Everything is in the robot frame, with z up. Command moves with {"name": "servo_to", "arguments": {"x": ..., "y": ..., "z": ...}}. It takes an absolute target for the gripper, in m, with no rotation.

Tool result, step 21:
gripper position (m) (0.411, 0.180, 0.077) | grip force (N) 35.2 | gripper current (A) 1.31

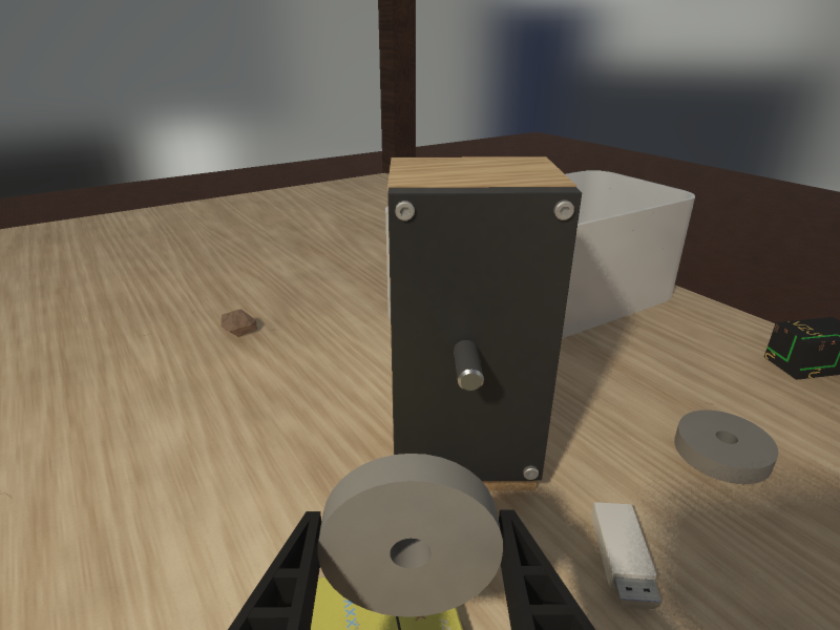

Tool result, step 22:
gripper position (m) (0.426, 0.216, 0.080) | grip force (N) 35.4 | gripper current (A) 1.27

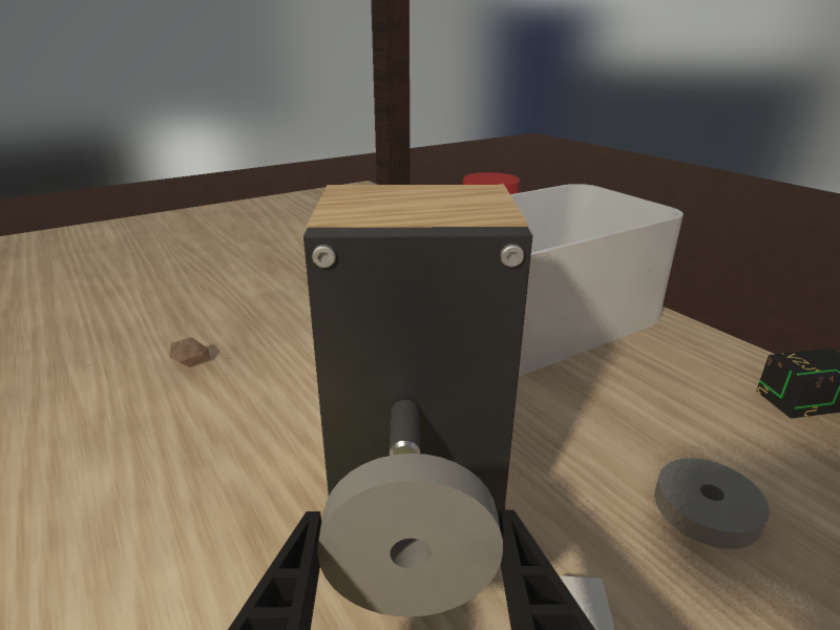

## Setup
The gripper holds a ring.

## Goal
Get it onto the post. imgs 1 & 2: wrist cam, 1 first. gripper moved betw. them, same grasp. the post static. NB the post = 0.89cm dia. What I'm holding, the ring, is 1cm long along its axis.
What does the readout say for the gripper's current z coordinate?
0.080 m
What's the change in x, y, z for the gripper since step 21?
(0.015, 0.036, 0.003)
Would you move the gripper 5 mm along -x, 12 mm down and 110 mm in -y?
{"name": "servo_to", "arguments": {"x": 0.421, "y": 0.106, "z": 0.068}}
